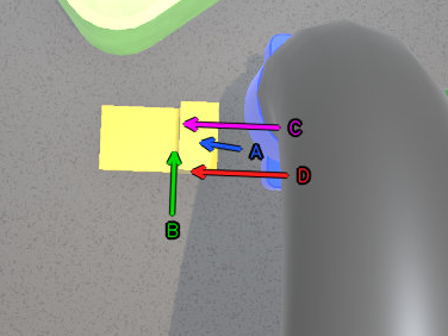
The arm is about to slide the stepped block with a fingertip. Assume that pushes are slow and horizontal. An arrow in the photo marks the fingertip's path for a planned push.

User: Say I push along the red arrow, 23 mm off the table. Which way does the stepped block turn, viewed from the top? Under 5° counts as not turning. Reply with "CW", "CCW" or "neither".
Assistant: CW
